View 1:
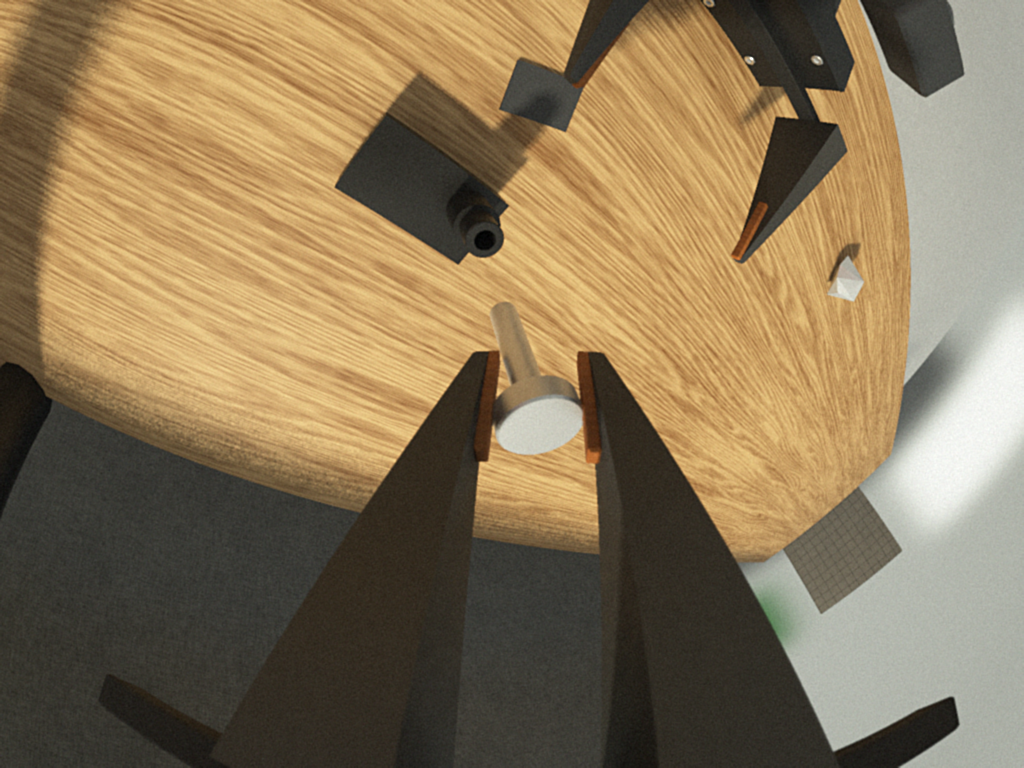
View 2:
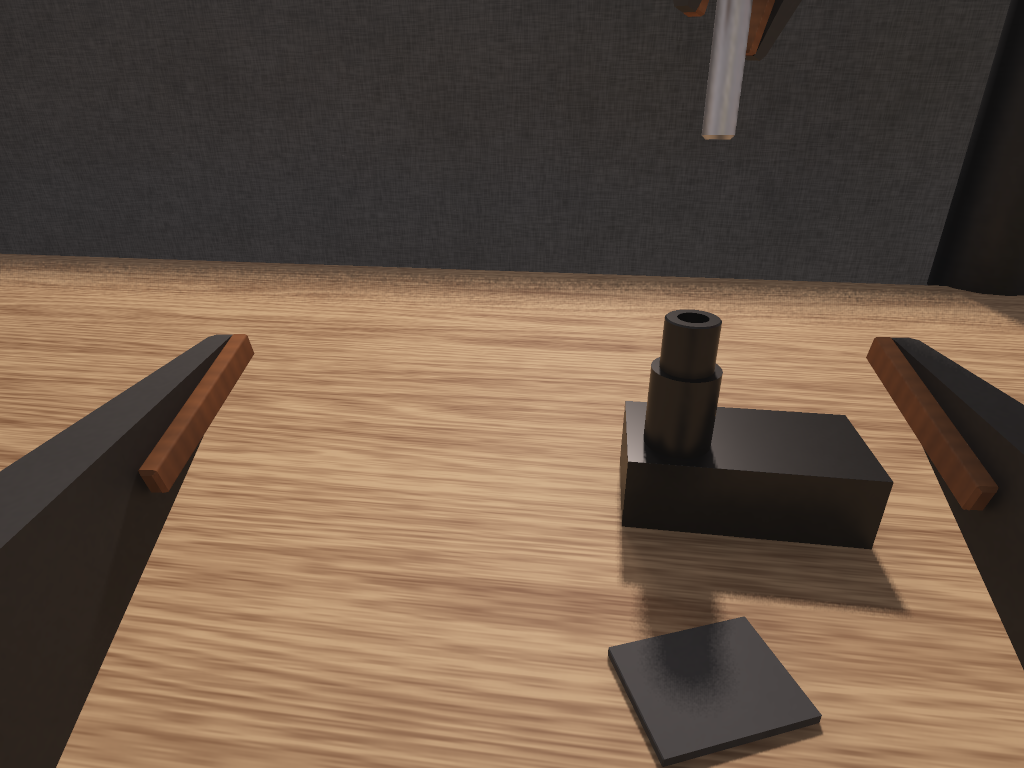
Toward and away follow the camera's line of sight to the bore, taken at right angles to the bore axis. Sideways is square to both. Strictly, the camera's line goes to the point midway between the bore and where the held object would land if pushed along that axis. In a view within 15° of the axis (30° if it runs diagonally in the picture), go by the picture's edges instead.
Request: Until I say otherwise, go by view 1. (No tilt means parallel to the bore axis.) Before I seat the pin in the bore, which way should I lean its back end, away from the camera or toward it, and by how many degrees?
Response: Toward the camera, by 2 degrees.

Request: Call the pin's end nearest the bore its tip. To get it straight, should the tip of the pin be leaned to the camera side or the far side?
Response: Lean it 2° to the far side.

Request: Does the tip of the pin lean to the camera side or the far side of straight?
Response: It leans to the camera side, by 2°.

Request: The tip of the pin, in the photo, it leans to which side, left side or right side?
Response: right

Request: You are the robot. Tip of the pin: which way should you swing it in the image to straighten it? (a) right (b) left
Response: b

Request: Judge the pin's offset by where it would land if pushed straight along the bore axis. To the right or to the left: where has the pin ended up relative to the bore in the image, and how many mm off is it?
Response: To the left, 5.1 mm

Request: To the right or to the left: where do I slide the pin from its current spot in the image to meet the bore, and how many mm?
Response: To the right, 5.1 mm

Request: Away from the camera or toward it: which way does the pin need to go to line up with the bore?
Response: toward
